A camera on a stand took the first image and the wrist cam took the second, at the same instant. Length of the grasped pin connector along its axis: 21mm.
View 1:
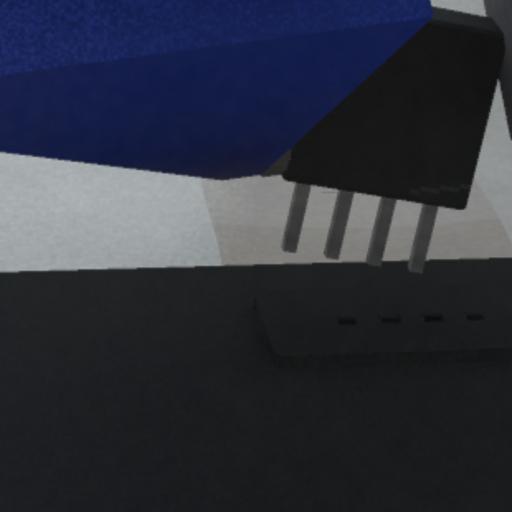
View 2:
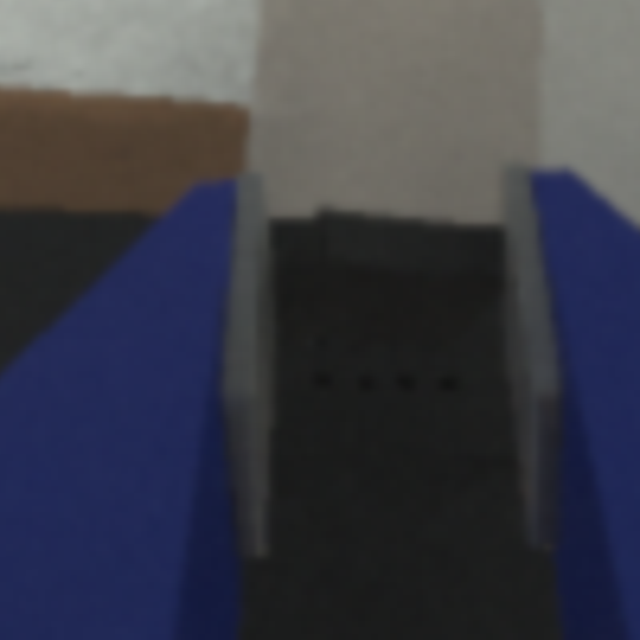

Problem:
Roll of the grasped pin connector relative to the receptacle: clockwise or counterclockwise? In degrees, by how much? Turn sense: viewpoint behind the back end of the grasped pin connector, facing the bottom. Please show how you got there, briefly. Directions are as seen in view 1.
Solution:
Across its bottom, its midline runs from (282, 248) to (420, 270)
Matched to the receptacle, that would run from (281, 248) to (421, 271)
So it's rolled about 1° counterclockwise
Answer: counterclockwise, 1°

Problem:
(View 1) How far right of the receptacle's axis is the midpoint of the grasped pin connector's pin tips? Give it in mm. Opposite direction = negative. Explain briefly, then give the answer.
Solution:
Bottom at (352, 260), receptacle at (411, 317)
Gap along the axis ≈ 4.6 mm
Pushed straight in, it lands at (351, 313)
Its miss has a component of 60.7 px left
Scale that way ≈ 12.39 px/mm
Offset = 60.7 / 12.39 = 4.9 mm
Answer: -4.9

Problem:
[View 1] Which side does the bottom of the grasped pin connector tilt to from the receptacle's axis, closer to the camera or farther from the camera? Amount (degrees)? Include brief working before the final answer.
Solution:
If it were straight, the grasped pin connector would be seen about 68° from end-on
It's seen about 71° from end-on
Its back end leans 71 - 68 = 3° farther from the camera, so its bottom points closer to the camera
Answer: closer, 3°
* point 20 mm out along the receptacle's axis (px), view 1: (419, 81)
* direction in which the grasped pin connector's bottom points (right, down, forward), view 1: [-0.27, 0.88, 0.38]
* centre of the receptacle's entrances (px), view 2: (386, 381)
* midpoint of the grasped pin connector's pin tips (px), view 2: (335, 345)
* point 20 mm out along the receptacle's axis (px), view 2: (415, 290)
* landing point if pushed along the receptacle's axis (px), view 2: (330, 365)

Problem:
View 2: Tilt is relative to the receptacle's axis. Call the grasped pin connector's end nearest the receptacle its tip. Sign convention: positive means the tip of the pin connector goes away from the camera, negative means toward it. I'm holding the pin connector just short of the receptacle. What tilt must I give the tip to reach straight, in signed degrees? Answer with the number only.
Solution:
3

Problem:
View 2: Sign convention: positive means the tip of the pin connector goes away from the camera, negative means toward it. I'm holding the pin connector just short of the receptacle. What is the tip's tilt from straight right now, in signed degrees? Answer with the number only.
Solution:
-3
